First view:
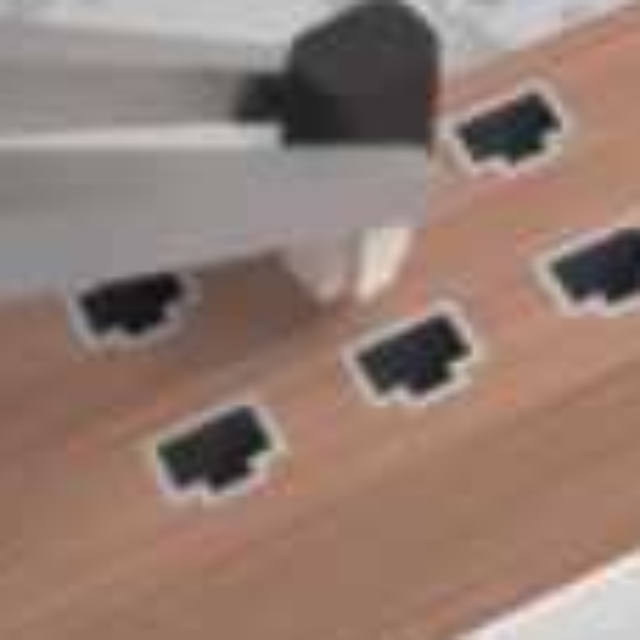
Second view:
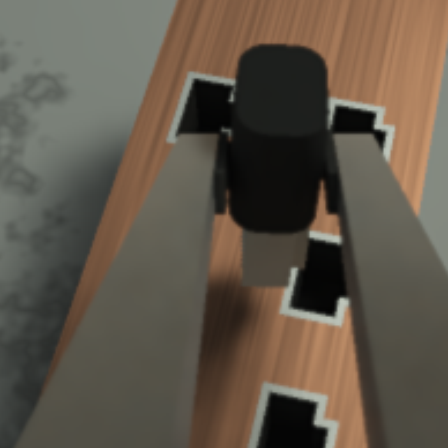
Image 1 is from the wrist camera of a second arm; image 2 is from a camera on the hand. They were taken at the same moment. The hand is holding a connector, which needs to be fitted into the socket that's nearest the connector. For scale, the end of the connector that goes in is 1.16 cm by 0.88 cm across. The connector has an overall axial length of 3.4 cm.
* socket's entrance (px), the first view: (412, 353)
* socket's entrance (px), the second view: (319, 276)
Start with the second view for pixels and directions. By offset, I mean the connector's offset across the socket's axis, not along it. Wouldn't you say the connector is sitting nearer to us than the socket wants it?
Yes
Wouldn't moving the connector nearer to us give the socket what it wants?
No
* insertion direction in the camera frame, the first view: [0.00, 0.51, 0.86]
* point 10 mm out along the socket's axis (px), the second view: (322, 247)
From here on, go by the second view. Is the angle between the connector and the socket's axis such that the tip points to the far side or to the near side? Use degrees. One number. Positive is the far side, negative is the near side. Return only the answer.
-10
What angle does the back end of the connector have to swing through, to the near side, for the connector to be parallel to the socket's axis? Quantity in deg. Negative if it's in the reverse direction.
10
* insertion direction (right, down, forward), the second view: [0.00, 0.55, 0.84]
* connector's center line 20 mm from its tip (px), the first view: (356, 140)
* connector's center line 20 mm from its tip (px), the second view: (274, 163)
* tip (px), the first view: (345, 261)
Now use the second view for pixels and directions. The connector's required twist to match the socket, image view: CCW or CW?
CW
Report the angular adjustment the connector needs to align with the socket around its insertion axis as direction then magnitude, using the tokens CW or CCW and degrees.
CW 13
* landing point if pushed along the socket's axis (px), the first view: (357, 318)
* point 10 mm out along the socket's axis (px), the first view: (403, 302)
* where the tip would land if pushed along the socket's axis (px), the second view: (265, 285)
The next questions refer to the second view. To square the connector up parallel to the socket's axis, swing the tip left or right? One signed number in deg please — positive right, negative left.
3
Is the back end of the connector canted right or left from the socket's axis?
right
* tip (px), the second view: (264, 253)
